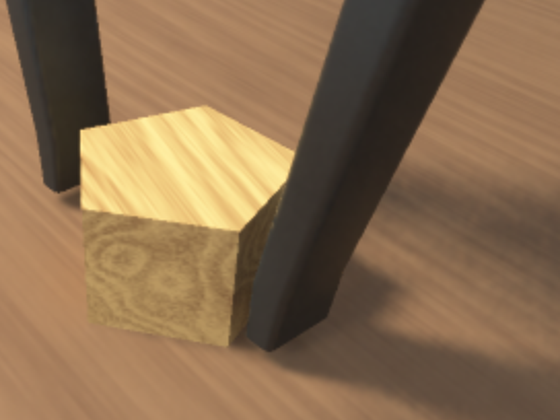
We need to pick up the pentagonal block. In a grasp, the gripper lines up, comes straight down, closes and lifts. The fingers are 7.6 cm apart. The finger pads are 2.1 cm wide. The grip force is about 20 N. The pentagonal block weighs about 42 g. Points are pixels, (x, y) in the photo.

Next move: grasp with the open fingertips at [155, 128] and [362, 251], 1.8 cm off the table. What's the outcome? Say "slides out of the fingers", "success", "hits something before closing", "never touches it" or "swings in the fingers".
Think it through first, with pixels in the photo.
Way in: clear.
The fingers overlap it by 1.6 cm from their tips.
Width at the pads: 3.9 cm
Once gripped, the pads press on it about 20° from head-on.
Weight: about 42 g
Center of mass: [179, 221], 2.1 cm horizontally from the middle of where it's gripped
The pads can hold that.
Answer: success
